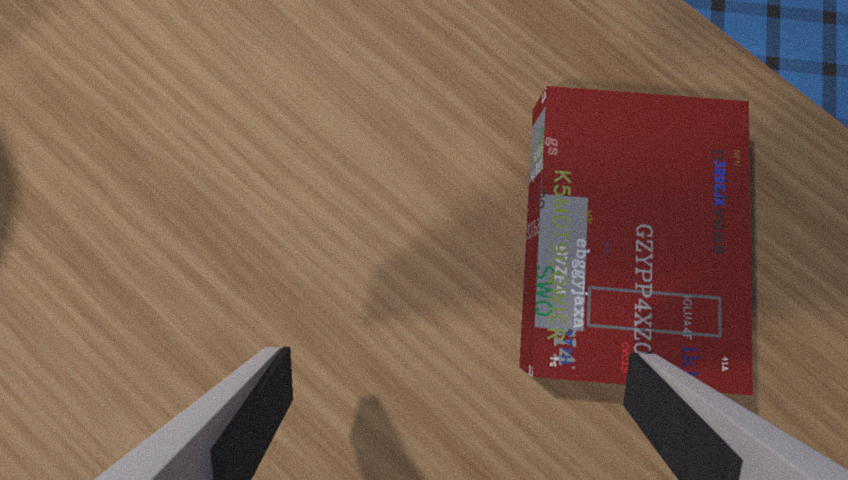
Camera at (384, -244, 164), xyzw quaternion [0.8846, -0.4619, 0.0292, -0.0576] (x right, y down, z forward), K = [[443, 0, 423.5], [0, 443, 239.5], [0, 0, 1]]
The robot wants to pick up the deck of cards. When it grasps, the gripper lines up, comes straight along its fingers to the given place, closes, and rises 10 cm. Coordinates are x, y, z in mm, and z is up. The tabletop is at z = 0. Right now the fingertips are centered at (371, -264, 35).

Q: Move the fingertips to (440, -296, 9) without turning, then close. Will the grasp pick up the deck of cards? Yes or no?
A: Yes
